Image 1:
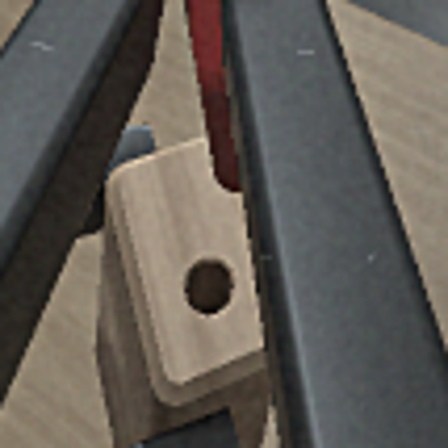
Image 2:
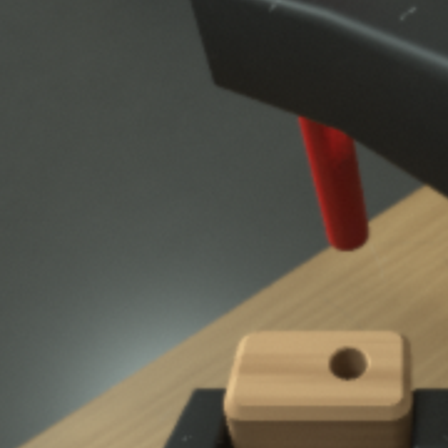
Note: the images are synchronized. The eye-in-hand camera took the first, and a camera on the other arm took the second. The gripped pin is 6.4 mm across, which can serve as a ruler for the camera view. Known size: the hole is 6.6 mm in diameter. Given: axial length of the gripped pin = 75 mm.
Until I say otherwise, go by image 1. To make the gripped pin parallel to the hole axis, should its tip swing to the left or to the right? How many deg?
11° left
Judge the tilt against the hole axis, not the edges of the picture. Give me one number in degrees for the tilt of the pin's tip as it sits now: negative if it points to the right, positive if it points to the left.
-11°
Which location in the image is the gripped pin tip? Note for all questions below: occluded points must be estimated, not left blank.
(239, 167)
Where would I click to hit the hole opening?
(209, 286)
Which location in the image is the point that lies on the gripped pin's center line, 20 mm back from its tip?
(223, 65)
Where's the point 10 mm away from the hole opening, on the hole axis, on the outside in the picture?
(215, 244)
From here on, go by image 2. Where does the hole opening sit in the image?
(349, 362)
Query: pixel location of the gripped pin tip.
(349, 236)
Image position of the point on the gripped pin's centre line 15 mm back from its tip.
(335, 168)
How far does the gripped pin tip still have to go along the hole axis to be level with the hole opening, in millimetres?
29 mm
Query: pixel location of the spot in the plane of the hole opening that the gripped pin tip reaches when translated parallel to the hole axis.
(356, 357)
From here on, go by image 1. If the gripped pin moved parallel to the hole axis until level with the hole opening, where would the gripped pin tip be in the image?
(219, 293)
